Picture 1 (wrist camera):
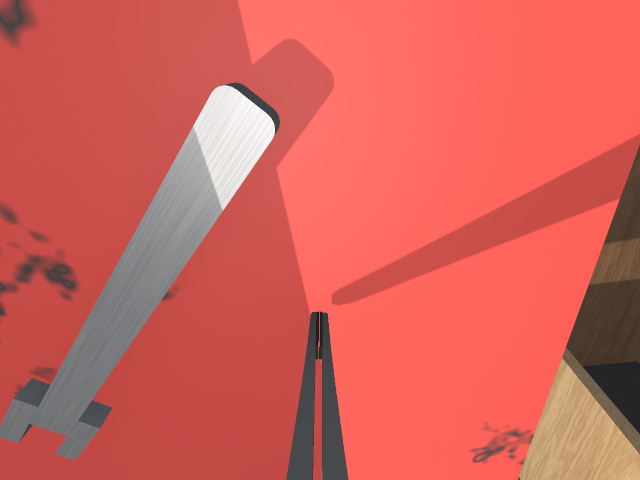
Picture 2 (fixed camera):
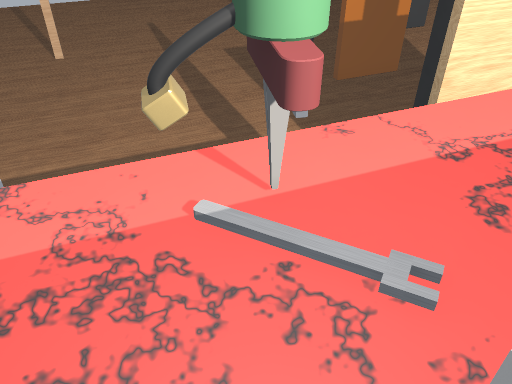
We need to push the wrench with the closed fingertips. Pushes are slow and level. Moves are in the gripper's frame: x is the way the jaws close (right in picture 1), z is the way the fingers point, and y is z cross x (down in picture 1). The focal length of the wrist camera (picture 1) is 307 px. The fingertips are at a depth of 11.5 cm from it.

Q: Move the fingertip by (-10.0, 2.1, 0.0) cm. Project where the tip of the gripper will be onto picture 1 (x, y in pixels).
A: (75, 351)

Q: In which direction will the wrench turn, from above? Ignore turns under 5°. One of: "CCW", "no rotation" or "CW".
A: no rotation

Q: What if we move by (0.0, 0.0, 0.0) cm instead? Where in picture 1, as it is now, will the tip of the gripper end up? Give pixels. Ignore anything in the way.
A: (319, 317)

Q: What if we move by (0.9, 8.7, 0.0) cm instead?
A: (334, 440)
